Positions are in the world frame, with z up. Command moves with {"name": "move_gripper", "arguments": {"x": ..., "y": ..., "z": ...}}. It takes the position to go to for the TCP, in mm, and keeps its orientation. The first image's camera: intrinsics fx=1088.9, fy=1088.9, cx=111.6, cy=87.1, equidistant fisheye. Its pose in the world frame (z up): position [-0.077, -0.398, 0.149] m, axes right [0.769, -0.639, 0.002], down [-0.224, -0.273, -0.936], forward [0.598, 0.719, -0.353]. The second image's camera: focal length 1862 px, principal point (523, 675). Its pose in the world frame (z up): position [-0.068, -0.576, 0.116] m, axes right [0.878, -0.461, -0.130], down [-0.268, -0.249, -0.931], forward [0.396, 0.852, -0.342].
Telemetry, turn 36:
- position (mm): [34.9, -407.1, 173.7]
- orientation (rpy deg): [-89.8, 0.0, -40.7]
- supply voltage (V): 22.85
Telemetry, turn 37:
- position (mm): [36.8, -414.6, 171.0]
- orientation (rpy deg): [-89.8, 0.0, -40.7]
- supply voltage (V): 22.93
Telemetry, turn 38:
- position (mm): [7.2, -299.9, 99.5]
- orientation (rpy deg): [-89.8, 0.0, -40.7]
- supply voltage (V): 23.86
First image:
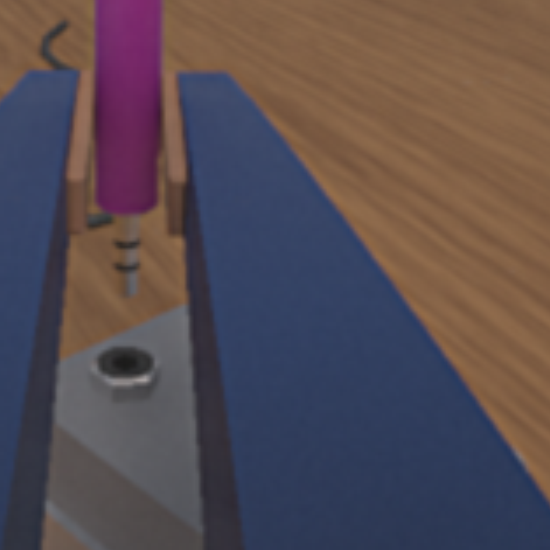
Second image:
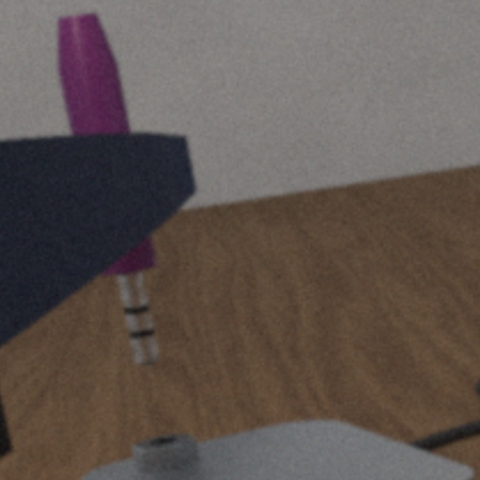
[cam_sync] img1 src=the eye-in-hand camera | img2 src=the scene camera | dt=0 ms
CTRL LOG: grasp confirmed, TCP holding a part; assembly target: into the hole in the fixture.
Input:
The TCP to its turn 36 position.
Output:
{"name": "move_gripper", "arguments": {"x": 34.9, "y": -407.1, "z": 173.7}}
